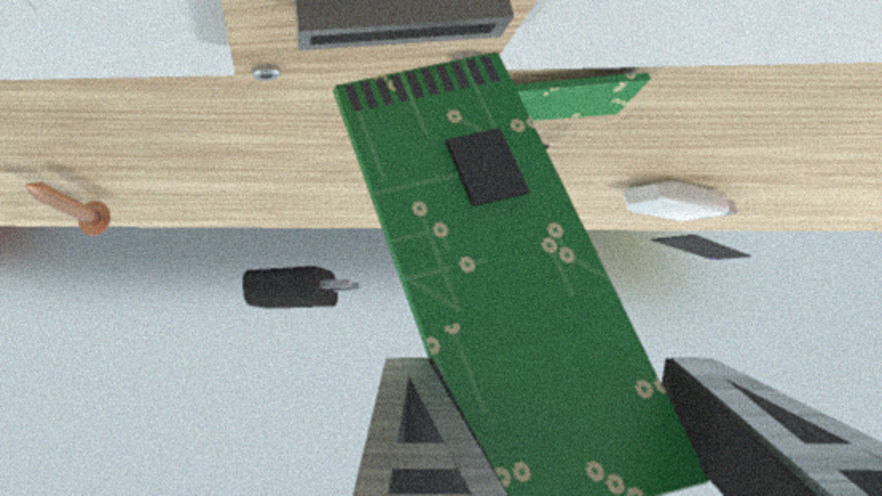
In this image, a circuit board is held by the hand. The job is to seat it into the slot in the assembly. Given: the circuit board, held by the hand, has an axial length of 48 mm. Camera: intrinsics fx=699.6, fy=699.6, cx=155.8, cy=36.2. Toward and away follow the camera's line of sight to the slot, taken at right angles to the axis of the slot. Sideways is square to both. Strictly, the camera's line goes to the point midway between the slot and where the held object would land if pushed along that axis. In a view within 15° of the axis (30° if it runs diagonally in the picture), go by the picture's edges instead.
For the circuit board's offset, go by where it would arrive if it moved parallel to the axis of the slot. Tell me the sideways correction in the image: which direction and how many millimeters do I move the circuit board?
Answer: Left, 1.0 mm

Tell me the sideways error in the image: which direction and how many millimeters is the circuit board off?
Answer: Right, 1.0 mm

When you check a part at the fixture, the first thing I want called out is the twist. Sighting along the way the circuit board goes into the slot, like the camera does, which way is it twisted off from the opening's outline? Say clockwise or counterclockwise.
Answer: clockwise

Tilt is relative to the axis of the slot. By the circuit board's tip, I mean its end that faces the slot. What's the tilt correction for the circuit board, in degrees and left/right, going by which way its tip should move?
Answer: 12.2° right
